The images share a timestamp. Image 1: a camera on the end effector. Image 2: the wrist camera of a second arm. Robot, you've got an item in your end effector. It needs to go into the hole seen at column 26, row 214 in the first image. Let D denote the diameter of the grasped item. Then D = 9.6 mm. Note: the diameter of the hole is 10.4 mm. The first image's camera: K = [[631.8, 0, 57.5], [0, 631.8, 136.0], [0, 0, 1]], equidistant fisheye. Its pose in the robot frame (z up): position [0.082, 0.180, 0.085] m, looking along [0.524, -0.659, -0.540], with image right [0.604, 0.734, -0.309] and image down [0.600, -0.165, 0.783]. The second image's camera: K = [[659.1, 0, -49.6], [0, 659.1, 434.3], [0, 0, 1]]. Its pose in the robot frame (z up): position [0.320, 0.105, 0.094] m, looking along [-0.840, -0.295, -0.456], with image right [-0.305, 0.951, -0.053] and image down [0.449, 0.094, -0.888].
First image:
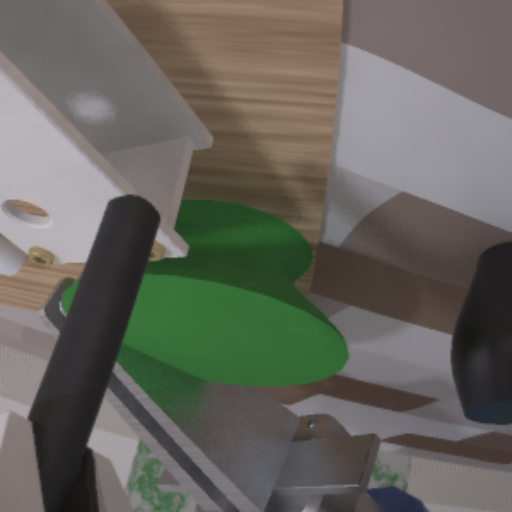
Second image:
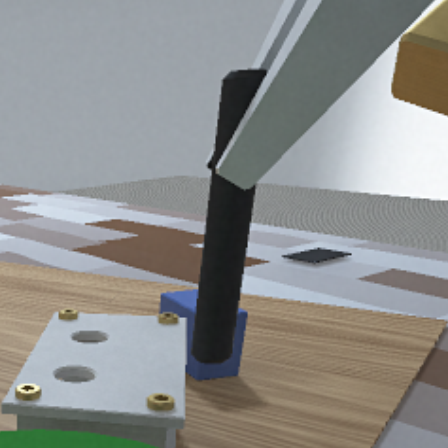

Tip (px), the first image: (136, 206)
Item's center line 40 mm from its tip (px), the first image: (58, 428)
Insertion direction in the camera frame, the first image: [0.31, -0.78, 0.54]
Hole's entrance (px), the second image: (75, 373)
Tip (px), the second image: (210, 359)
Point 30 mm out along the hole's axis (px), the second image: (79, 258)
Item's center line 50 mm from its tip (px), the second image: (238, 141)
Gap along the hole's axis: 4.3 mm
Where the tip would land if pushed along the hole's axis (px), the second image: (208, 375)
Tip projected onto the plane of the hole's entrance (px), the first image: (142, 185)

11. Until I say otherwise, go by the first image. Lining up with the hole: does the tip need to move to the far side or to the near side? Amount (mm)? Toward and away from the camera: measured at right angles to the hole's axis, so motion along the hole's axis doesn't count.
Far side, 27.1 mm

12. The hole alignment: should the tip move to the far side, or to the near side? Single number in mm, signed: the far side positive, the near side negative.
27.1

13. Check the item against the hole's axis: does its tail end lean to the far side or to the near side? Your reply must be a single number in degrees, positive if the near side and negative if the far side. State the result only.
1

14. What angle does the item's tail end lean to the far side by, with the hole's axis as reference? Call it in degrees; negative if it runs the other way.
-1

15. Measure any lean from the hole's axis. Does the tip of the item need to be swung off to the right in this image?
No.
